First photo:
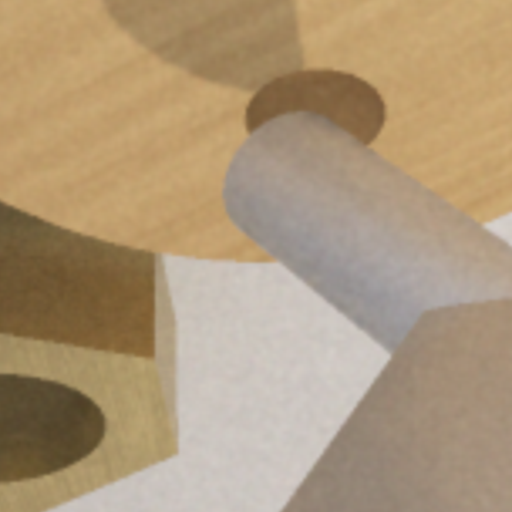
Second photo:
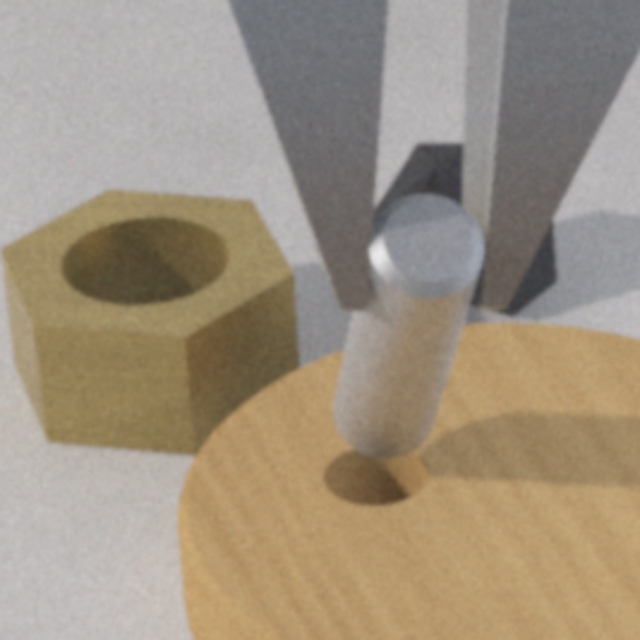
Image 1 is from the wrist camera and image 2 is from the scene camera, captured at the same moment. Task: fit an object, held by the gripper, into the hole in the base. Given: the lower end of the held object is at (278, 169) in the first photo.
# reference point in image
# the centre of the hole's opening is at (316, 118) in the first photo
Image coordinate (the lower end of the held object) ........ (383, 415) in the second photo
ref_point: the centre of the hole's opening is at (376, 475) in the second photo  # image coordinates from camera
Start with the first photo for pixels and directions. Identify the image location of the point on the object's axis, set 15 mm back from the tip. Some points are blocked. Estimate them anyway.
(367, 236)

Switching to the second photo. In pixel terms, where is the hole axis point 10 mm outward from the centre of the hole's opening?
(373, 413)

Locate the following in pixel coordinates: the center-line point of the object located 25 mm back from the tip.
(402, 338)

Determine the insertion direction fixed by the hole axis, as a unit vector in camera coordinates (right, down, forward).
[0.05, 0.81, 0.58]

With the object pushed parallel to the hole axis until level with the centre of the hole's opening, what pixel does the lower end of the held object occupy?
(385, 457)

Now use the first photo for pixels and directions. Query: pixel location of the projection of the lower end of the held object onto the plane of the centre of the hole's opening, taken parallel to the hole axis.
(274, 119)

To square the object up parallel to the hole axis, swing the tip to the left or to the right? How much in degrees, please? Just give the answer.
30° right

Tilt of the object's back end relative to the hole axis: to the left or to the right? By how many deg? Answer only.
30° right

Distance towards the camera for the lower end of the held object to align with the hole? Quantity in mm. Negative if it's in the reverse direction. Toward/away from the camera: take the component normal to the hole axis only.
-0.3

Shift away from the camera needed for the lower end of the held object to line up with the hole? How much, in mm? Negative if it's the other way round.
+0.3

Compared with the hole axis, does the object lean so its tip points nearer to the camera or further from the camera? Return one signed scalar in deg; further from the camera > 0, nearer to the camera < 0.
+16

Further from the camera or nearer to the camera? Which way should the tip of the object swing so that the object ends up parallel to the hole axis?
Nearer

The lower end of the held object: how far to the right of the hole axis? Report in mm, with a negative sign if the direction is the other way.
-4.2

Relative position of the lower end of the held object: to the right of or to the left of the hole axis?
Left

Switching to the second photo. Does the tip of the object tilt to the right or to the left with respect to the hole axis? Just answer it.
Left
